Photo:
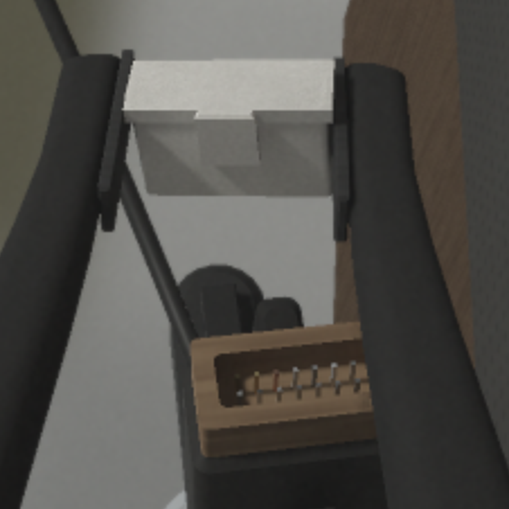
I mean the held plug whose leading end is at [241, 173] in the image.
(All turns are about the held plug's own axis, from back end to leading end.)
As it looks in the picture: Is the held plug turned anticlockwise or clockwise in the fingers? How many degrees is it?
clockwise, 3°
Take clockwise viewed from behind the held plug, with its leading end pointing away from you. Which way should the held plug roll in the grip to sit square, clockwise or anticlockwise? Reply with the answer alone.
anticlockwise
